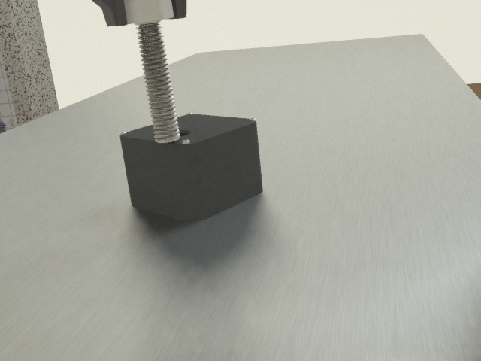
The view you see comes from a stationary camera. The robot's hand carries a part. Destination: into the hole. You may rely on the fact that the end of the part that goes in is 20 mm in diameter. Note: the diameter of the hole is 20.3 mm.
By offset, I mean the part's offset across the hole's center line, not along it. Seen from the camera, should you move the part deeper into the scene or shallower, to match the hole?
Deeper
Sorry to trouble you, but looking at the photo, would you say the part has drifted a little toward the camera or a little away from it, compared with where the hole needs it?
toward
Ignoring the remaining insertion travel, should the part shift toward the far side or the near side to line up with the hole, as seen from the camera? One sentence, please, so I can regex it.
It should shift toward the far side.
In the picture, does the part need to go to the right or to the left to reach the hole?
It needs to go to the right.
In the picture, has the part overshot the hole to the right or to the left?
It has overshot to the left.
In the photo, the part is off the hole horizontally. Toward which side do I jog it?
The right side
